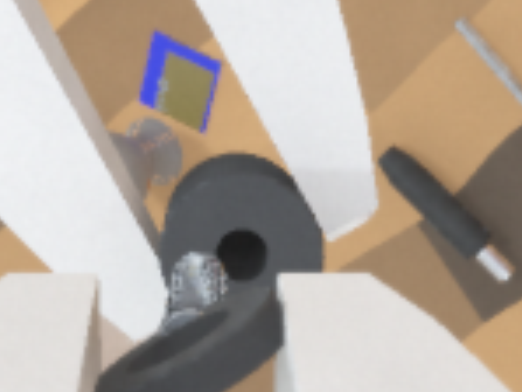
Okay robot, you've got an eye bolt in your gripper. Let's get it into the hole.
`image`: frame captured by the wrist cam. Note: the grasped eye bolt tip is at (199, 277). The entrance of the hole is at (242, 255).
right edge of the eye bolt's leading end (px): (225, 277)
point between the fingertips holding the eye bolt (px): (188, 338)
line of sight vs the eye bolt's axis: 11 degrees
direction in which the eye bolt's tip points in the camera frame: [0.01, -0.01, 1.00]
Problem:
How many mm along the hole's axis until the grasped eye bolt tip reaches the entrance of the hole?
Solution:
Unclear from nearly end-on: about 8 to 26 mm. A look from the side would settle it.
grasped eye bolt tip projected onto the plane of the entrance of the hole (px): (199, 252)
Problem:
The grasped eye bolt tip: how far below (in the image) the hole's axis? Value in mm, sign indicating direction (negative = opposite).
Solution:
-0.4
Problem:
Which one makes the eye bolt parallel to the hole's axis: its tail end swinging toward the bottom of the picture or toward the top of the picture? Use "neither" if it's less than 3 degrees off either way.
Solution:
neither
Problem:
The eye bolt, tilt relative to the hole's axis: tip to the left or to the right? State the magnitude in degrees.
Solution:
right, 1 degree
